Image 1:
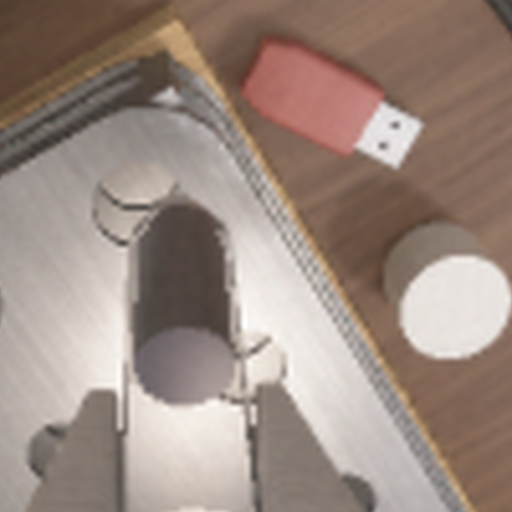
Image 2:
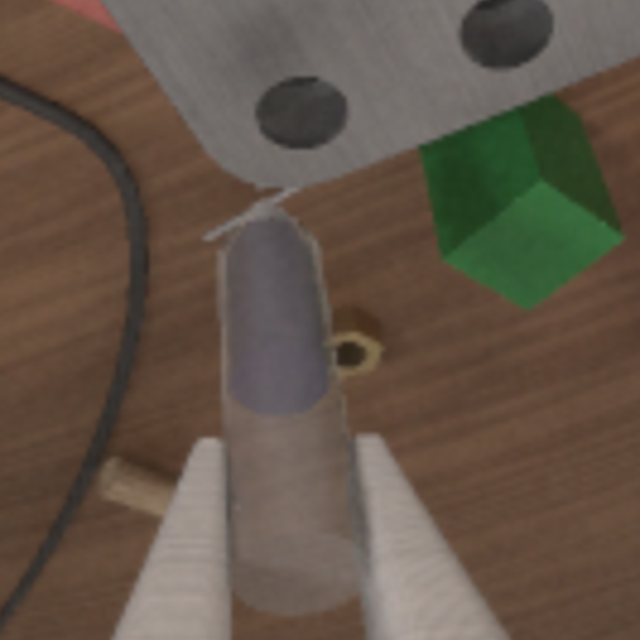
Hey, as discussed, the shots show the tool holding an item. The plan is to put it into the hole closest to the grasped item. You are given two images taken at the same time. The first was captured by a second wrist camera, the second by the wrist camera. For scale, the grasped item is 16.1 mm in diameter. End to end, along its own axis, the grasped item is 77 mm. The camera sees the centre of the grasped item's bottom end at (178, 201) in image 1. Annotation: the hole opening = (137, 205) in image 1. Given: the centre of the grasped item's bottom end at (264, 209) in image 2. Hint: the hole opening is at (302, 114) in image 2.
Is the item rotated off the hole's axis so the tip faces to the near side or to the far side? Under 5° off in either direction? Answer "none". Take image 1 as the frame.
Near side
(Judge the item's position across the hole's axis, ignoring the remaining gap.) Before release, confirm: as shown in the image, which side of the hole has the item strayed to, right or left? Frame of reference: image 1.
Right
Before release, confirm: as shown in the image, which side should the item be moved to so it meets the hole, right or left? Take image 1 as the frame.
Left
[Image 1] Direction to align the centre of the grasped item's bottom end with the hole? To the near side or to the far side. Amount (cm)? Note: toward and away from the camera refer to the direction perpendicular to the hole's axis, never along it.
Far side, 0.69 cm
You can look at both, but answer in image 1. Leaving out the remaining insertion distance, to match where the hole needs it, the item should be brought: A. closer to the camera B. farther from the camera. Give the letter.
B
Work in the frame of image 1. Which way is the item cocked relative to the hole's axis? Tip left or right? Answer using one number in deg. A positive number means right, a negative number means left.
1
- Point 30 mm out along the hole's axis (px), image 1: (138, 273)
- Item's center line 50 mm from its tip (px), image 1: (186, 400)
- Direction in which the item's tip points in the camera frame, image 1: [0.01, -0.37, 0.93]
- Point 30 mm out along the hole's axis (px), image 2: (311, 233)
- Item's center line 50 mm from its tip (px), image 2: (283, 414)
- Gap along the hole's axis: 1.72 cm
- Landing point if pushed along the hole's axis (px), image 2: (262, 143)
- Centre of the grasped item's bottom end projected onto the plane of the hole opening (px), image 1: (174, 167)
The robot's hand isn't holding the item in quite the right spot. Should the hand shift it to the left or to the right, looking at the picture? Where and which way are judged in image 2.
It should shift it to the right.
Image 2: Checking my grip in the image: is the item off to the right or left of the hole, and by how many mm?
Left, 7.4 mm
